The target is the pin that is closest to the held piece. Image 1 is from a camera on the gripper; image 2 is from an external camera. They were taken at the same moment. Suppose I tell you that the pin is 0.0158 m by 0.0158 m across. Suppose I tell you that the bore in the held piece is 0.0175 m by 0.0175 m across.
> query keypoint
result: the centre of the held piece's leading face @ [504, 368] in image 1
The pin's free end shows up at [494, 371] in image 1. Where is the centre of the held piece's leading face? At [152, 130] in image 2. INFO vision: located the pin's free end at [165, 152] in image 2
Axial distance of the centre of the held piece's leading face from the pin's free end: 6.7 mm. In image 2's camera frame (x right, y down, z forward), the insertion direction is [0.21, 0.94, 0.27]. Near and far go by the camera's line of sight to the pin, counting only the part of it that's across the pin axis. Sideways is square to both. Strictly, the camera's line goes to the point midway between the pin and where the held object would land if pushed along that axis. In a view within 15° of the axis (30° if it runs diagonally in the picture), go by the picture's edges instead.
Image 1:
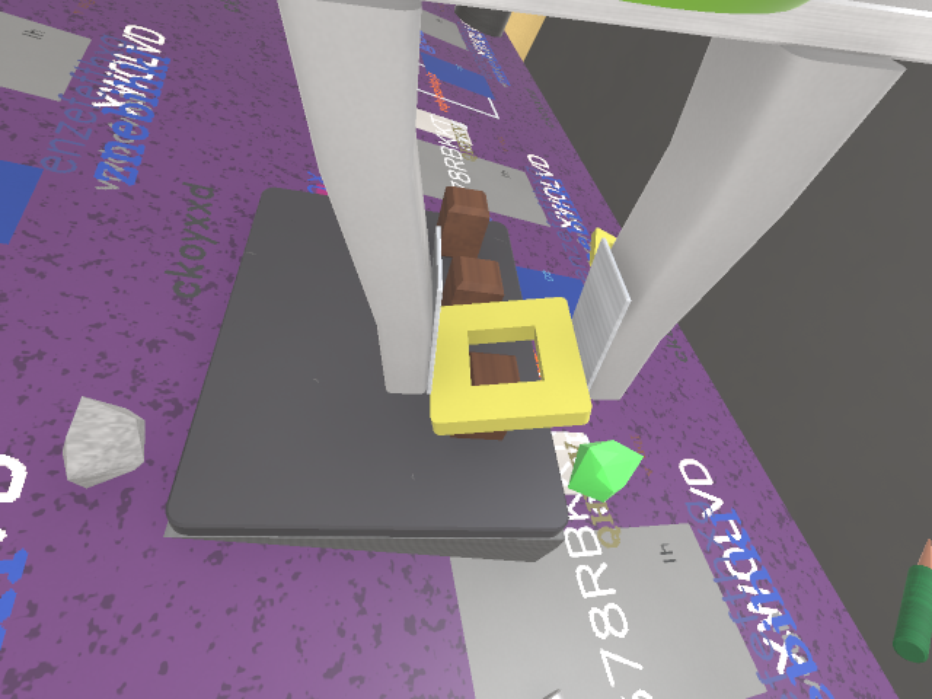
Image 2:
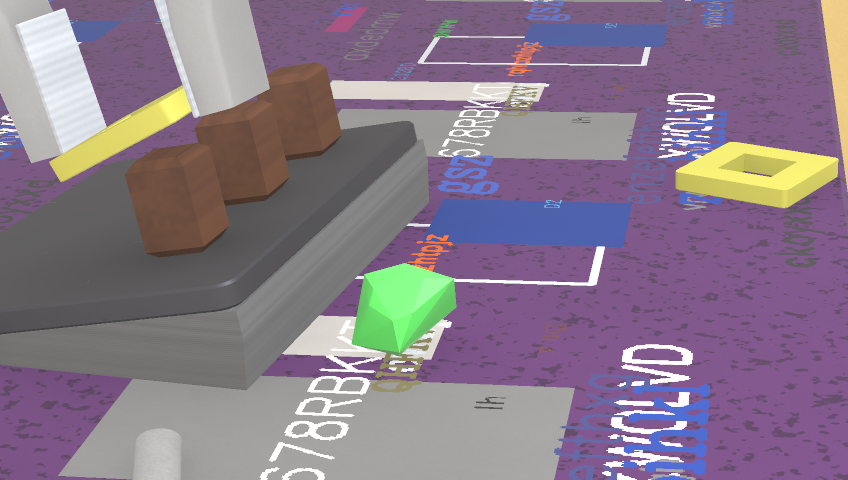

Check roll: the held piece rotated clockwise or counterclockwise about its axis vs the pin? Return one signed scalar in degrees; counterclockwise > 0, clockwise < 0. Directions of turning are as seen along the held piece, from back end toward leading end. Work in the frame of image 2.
-2.0
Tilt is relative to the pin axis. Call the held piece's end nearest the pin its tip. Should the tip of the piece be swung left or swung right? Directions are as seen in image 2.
It should be swung left.
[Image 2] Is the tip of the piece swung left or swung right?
It's swung right.
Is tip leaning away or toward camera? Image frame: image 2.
toward
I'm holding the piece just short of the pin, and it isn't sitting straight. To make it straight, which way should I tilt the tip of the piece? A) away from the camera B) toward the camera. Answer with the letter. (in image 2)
A
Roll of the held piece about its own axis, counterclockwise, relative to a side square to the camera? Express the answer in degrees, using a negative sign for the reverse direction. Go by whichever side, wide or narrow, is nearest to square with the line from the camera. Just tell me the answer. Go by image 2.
-32.6
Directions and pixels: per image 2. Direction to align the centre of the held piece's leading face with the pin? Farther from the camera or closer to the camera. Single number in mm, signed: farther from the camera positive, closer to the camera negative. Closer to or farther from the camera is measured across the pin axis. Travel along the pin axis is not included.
+4
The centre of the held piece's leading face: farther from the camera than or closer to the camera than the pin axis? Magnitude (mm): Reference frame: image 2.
4 mm closer
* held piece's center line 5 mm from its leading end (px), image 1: [504, 356]
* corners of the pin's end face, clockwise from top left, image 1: [471, 352], [512, 356], [518, 390], [475, 387]
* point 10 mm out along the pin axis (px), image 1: [505, 347]
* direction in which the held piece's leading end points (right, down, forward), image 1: [0.07, 0.64, 0.77]
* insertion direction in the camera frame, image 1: [-0.23, 0.64, 0.73]
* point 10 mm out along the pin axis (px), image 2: [155, 113]
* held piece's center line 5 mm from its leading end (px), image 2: [141, 112]
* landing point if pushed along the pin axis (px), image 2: [159, 157]
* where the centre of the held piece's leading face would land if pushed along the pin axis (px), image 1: [497, 383]
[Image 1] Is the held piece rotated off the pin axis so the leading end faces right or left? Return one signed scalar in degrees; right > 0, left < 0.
+15.6
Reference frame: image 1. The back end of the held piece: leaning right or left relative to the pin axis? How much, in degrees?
15.6° left
